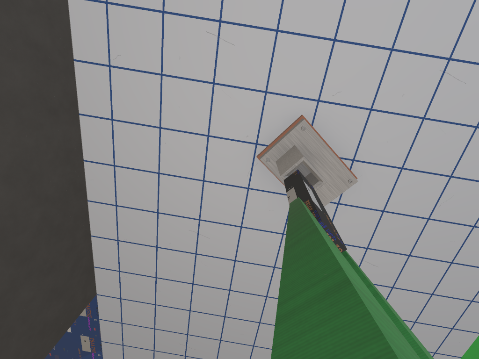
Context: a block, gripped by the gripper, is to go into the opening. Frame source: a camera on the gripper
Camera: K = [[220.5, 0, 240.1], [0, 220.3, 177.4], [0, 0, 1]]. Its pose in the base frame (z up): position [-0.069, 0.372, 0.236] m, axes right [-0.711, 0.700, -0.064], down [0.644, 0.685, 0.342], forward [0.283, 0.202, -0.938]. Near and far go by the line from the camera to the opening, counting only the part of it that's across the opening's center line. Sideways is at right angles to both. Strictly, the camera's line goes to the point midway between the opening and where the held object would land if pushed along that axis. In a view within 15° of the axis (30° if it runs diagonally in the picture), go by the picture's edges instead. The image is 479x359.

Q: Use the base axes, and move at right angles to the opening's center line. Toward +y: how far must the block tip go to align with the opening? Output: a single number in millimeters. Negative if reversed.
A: 1.0
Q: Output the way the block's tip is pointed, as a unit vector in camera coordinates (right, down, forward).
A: [0.11, -0.32, 0.94]
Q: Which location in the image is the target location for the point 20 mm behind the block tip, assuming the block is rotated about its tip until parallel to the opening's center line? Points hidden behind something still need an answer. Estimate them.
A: (303, 194)
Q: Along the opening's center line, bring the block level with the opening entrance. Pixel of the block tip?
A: (297, 182)
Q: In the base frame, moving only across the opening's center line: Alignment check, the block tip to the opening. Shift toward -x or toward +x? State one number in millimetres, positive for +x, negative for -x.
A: -5.0
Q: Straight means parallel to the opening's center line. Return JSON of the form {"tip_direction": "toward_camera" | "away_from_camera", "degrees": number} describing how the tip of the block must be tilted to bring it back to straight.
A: {"tip_direction": "toward_camera", "degrees": 2}
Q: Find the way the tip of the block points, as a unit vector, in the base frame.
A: [-0.02, 0.05, -1.00]
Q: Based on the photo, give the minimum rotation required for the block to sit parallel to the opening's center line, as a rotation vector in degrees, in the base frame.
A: [-3, -1, 0]
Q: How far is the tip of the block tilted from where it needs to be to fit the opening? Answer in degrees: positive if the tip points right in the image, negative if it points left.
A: +2°
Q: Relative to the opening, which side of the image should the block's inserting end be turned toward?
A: Left
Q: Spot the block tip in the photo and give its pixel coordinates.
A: (298, 183)
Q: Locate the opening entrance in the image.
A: (303, 179)
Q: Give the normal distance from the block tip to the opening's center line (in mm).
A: 5.1
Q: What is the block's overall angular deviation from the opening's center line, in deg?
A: 3
